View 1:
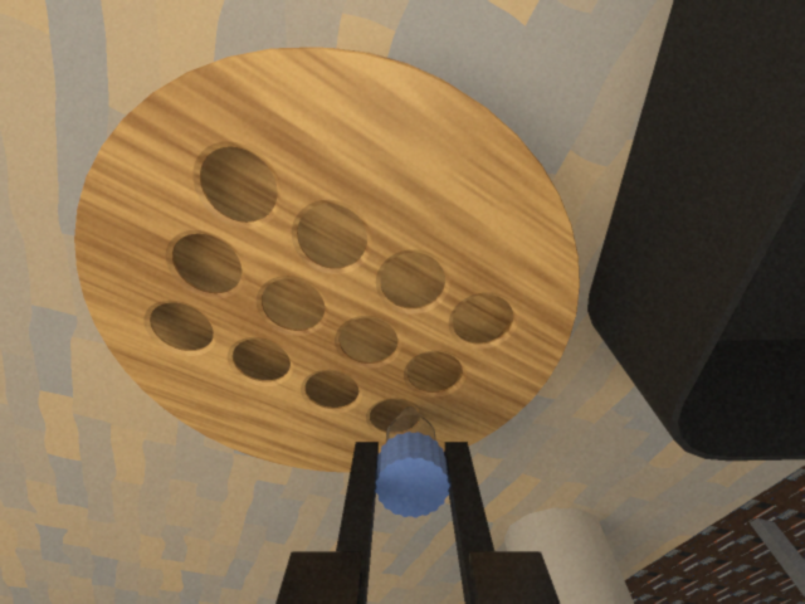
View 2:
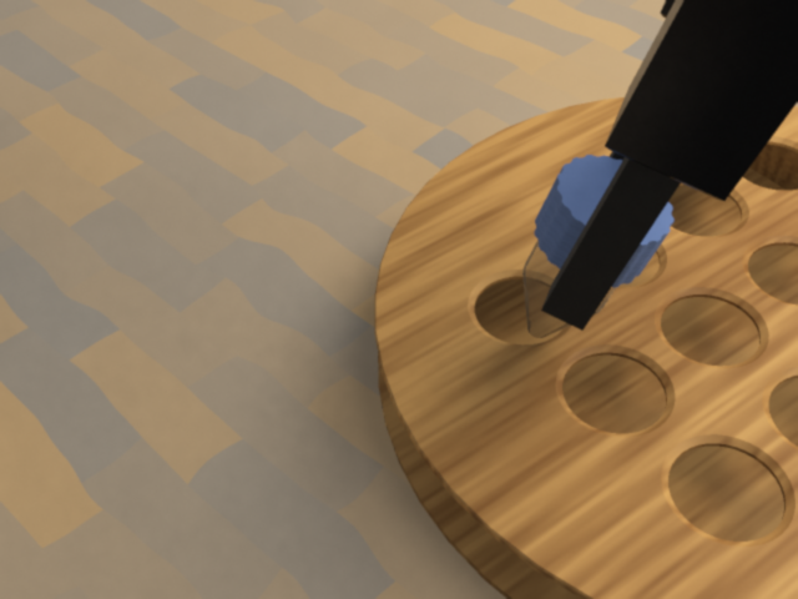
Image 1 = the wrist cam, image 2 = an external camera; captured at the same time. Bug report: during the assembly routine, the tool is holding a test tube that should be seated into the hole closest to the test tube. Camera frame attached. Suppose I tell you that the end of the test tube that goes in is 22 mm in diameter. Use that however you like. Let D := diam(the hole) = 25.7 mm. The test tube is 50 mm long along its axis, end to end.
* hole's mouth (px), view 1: (394, 418)
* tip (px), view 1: (409, 411)
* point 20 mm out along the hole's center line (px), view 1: (394, 453)
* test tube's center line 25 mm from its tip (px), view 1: (411, 444)
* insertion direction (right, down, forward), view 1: [-0.01, -0.54, 0.84]
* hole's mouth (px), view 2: (521, 306)
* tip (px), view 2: (537, 329)
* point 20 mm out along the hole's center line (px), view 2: (527, 252)
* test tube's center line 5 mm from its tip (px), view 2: (544, 318)
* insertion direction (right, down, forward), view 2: [0.03, 0.70, 0.72]
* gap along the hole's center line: 1 mm
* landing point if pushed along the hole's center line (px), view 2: (537, 332)
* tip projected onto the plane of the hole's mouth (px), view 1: (409, 409)
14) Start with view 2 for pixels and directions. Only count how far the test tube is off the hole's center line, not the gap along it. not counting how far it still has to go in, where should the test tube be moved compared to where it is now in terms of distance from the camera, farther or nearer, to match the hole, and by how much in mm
farther, 9 mm
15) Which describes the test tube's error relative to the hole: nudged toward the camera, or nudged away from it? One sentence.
It's nudged toward the camera.
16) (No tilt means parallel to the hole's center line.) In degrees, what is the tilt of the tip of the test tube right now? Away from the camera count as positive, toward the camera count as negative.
+3°
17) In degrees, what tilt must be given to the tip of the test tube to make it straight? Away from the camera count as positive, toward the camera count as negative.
-3°
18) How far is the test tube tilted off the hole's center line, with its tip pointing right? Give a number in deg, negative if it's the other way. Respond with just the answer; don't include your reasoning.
-15
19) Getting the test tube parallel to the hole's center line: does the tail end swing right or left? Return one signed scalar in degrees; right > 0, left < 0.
-15
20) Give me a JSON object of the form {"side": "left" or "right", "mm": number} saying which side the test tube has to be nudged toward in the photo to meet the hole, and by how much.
{"side": "left", "mm": 5}
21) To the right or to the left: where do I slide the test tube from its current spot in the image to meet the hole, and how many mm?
To the left, 5 mm
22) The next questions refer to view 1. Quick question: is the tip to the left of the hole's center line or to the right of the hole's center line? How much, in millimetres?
right, 8 mm
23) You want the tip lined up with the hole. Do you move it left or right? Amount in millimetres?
left, 8 mm
